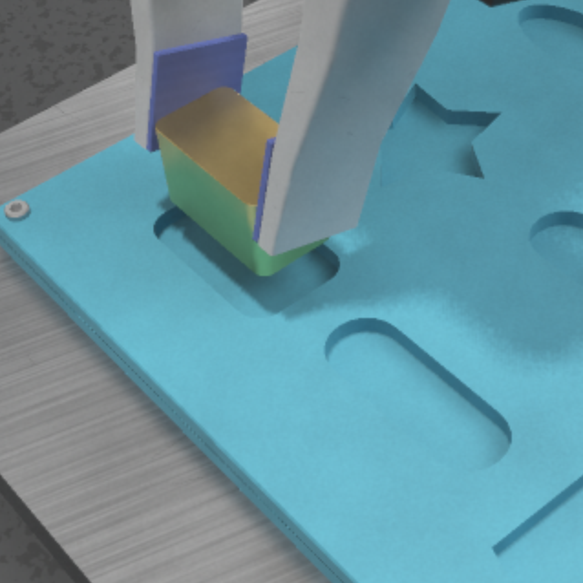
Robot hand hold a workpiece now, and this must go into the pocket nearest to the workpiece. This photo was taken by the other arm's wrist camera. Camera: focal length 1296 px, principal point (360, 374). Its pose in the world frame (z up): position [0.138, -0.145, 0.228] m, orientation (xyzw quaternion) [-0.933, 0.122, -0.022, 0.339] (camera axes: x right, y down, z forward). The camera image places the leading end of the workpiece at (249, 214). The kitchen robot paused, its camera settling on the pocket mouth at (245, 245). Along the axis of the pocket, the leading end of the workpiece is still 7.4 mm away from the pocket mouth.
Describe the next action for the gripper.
It's lined up and straight, so slide it straight in.
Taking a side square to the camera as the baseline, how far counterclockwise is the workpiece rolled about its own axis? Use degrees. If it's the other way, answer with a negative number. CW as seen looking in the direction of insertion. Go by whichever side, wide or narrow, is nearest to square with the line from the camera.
+32
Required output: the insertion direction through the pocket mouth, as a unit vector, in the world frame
[0.00, 0.00, -1.00]
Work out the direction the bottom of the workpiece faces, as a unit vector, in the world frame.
[0.00, 0.00, -1.00]
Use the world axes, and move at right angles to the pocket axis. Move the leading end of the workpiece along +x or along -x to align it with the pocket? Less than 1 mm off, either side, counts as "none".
-x
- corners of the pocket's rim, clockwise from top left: (142, 225), (235, 171), (351, 266), (256, 327)
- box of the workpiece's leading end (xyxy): [164, 154, 336, 281]
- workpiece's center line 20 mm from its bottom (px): (238, 144)
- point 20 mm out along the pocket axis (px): (234, 178)
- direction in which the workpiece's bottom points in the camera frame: [0.04, 0.64, 0.77]
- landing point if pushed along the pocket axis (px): (252, 239)
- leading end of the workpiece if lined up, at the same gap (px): (241, 221)
